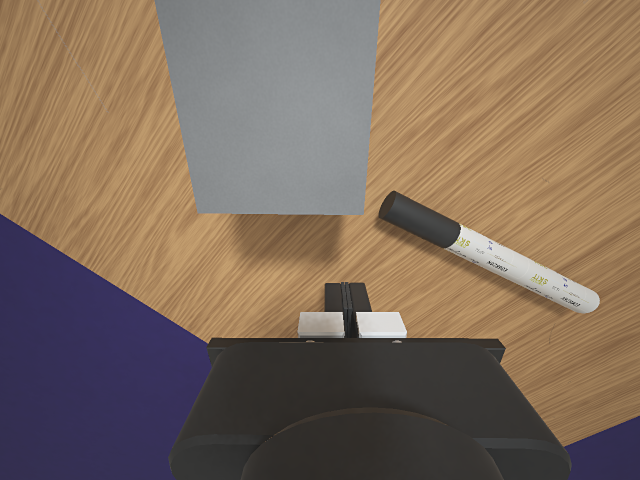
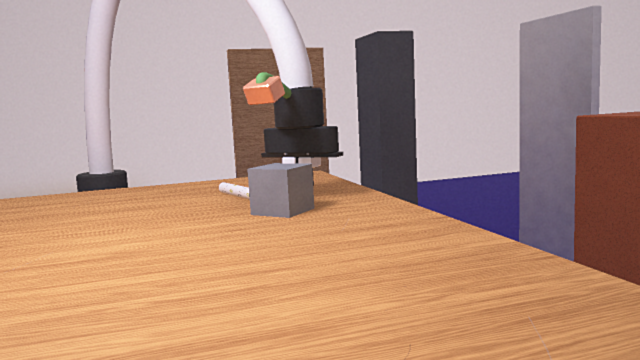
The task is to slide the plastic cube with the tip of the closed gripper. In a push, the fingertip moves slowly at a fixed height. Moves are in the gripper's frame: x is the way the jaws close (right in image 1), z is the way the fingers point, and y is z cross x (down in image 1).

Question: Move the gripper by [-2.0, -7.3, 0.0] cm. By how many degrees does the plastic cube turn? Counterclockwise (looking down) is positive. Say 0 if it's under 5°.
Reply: 0
